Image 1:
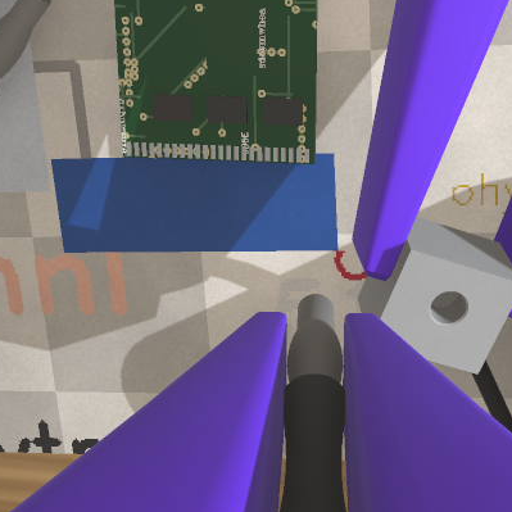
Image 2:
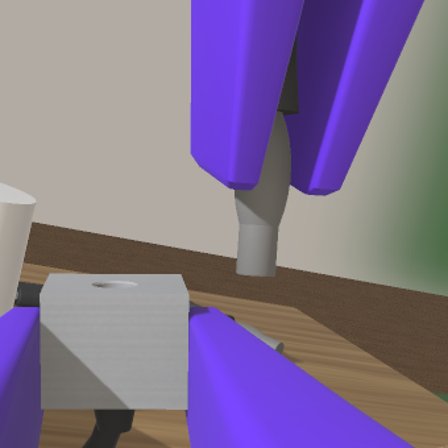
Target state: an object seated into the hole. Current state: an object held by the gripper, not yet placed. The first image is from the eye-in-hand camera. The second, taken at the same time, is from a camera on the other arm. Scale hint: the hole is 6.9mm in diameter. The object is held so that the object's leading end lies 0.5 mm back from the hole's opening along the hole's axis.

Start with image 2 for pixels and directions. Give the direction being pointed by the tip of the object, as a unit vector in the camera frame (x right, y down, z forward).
[-0.06, 1.00, 0.05]
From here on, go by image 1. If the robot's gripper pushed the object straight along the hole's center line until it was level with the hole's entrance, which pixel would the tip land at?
(315, 307)
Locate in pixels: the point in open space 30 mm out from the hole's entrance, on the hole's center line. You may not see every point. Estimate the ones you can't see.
(485, 398)
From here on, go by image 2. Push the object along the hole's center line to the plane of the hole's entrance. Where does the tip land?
(255, 277)
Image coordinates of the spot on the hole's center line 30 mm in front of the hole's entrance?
(114, 100)
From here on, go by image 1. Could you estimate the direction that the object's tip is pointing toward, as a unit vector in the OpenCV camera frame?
[0.02, -0.51, 0.86]
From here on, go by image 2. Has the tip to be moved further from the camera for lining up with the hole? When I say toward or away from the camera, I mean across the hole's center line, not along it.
no
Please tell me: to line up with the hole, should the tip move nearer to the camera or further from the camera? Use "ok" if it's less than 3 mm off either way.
nearer
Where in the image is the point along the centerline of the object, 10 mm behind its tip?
(259, 216)
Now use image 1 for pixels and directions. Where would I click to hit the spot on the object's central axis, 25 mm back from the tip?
(314, 390)
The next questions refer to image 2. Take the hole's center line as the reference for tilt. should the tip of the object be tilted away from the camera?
yes
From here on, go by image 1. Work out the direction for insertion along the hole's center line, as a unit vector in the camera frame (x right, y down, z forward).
[-0.07, -0.45, 0.89]
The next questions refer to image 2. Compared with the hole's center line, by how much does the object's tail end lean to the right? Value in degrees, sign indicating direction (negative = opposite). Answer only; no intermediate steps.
3
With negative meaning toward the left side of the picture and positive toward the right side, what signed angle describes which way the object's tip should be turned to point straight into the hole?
+3°
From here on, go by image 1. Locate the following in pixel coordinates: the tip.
(315, 308)
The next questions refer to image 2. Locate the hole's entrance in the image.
(114, 284)
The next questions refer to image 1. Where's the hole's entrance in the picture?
(448, 308)
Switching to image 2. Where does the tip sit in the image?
(255, 275)
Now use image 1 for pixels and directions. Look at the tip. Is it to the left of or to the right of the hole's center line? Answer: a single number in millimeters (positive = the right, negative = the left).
-23.9
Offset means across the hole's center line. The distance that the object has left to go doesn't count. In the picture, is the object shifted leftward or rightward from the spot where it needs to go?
It's shifted leftward.
